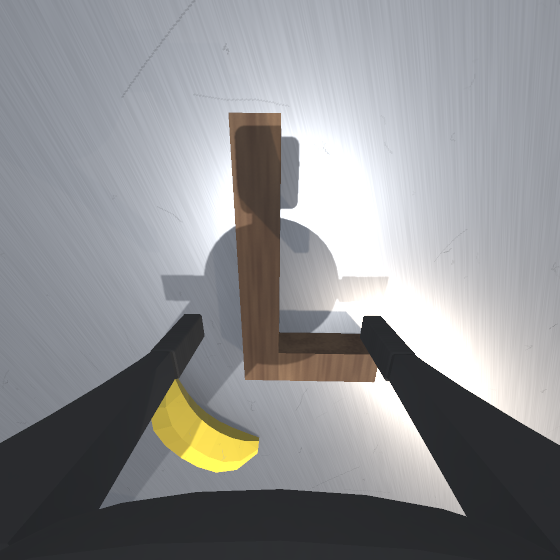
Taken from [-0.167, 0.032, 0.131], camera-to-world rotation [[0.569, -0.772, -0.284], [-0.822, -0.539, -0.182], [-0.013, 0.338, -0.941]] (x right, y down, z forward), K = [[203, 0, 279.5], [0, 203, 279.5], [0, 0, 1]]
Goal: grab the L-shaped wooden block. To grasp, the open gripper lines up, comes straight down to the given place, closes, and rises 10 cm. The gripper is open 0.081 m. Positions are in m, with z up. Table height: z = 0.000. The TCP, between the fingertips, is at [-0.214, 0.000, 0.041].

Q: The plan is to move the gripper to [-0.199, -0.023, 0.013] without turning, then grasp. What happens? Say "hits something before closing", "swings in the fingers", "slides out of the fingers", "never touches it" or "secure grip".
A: hits something before closing

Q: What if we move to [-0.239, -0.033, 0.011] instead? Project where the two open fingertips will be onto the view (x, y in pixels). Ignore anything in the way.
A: [243, 350] and [356, 351]

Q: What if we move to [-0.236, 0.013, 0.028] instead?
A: [173, 328] and [311, 329]

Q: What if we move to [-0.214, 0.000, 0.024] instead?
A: [214, 309] and [351, 310]

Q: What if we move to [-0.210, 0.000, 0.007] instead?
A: [225, 292] and [347, 293]
